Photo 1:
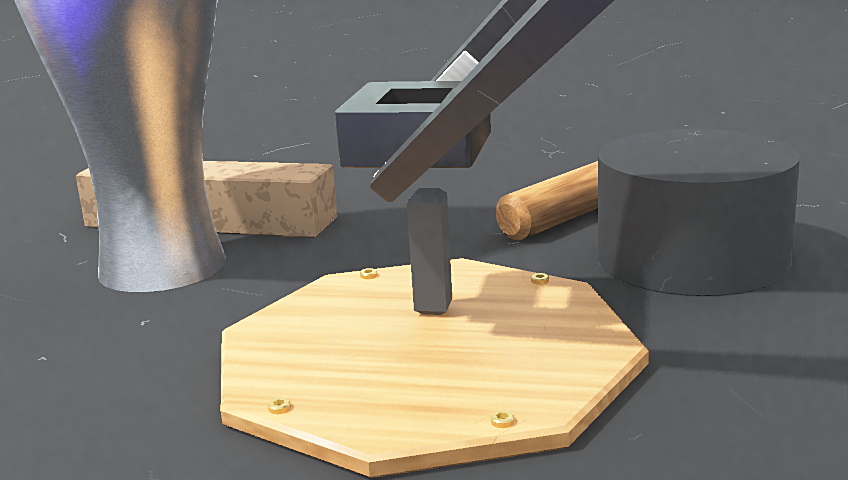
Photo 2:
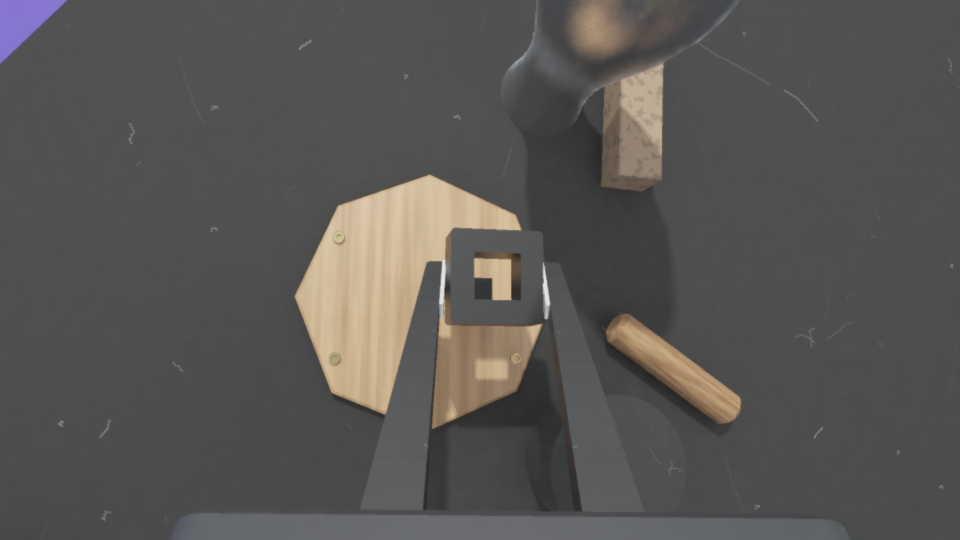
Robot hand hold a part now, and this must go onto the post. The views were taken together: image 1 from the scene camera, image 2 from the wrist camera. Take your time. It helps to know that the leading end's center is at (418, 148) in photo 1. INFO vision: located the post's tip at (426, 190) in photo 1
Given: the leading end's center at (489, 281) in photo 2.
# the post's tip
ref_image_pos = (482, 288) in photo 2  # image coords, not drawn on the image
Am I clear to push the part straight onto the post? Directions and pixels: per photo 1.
Yes. It's lined up and straight, so guide it straight on.
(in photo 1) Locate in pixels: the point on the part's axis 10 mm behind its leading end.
(415, 101)
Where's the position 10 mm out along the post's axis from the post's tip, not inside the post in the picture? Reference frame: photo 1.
(423, 144)
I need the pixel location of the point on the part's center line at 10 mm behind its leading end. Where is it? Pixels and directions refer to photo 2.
(496, 276)
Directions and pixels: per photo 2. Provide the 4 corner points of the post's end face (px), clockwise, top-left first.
(476, 281), (489, 282), (489, 295), (475, 295)
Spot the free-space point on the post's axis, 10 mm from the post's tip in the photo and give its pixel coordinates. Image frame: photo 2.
(489, 284)
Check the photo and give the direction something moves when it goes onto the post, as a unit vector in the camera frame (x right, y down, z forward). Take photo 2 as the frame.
[-0.21, 0.15, 0.97]
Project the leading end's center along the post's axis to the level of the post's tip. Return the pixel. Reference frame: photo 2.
(482, 284)
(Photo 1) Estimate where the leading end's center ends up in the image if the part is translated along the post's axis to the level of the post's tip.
(421, 190)
